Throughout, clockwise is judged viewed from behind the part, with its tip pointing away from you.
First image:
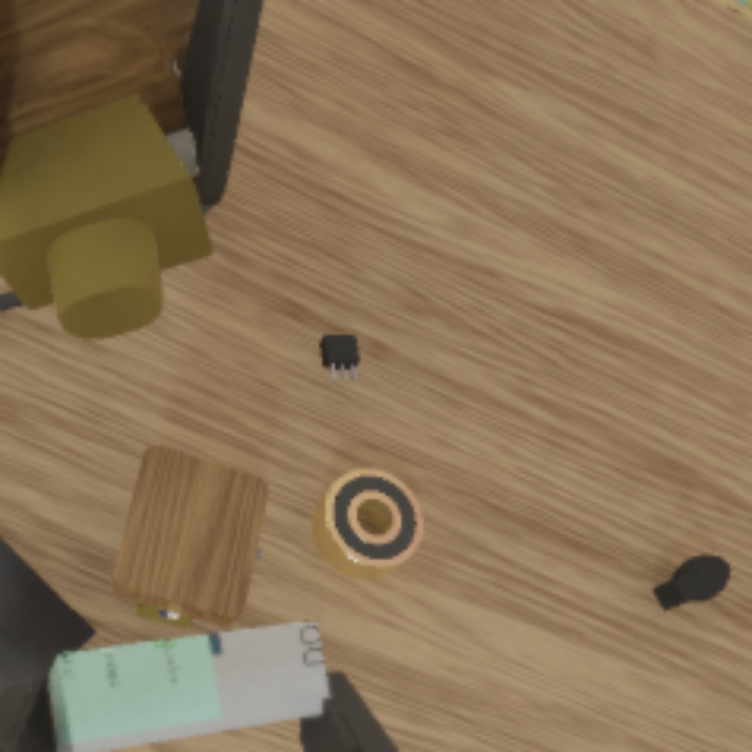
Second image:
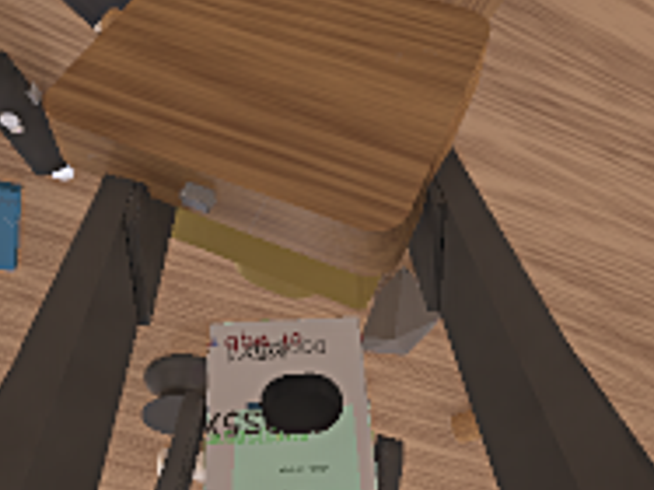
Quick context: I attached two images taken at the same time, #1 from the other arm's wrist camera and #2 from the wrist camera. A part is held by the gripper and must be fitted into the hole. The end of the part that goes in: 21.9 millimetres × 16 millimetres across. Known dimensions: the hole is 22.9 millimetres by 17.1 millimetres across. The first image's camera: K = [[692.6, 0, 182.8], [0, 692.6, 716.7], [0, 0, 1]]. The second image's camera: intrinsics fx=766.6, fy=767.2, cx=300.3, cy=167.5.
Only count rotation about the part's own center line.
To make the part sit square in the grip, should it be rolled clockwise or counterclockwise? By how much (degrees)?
Counterclockwise, 27°
